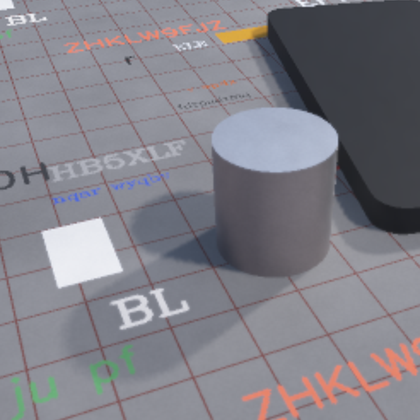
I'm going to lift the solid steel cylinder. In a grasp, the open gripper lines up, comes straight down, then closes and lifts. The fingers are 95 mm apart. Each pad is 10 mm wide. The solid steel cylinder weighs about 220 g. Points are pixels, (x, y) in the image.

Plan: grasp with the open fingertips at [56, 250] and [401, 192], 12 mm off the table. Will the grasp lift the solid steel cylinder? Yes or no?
Yes
